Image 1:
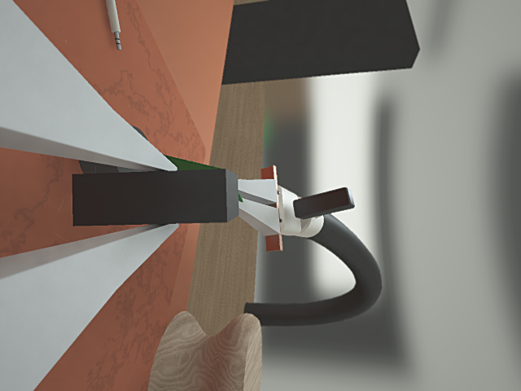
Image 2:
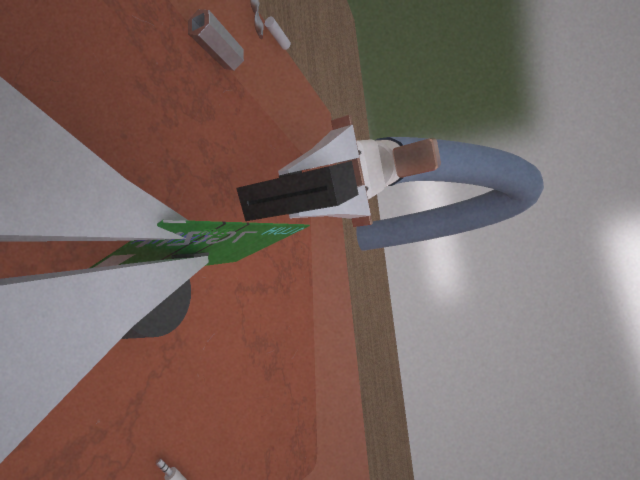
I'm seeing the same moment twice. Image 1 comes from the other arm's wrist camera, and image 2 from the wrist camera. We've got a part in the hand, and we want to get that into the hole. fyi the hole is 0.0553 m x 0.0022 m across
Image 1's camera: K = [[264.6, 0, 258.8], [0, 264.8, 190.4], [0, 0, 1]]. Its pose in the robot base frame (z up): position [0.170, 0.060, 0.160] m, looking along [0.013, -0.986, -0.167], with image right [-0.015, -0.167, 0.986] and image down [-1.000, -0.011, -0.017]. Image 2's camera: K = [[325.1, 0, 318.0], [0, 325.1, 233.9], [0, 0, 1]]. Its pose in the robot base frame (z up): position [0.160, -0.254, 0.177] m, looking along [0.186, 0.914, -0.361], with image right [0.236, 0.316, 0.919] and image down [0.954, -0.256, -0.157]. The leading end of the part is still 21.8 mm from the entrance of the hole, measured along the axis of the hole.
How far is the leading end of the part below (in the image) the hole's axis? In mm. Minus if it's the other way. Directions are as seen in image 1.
-21.8
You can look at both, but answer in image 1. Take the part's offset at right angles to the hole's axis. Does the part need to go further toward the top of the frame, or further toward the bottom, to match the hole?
Further toward the bottom
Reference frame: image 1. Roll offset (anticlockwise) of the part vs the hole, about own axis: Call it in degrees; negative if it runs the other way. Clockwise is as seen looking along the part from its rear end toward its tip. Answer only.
16
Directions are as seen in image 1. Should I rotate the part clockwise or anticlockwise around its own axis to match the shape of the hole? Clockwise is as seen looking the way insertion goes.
Clockwise
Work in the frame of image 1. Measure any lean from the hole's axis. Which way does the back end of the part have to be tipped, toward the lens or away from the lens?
Away from the lens
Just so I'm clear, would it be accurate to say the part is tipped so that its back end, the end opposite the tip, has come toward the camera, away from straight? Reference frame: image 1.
Yes
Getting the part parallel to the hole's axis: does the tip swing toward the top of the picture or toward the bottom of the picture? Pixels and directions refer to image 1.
Down
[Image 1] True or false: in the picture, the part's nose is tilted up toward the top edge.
True
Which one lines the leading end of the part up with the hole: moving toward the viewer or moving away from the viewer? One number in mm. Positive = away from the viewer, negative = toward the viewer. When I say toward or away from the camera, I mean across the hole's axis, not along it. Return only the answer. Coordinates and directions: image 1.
-7.6
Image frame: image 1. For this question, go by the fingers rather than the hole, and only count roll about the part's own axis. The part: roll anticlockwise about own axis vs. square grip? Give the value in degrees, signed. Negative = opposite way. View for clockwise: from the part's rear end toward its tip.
19
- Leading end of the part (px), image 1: x=187, y=160
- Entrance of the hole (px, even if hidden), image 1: x=180, y=196
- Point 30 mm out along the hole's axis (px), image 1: x=196, y=196
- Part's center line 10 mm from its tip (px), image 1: x=192, y=166
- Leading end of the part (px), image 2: x=270, y=244
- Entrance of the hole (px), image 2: x=284, y=196
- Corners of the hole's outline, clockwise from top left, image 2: x=248, y=201, x=325, y=186, x=326, y=190, x=248, y=205
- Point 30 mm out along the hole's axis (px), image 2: x=254, y=206
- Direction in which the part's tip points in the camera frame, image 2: [0.46, -0.01, 0.89]
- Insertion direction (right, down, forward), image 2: [0.42, -0.27, 0.87]
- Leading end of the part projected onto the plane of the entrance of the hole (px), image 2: x=289, y=233
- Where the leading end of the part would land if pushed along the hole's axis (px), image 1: x=175, y=155
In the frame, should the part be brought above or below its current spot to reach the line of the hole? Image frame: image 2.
Above
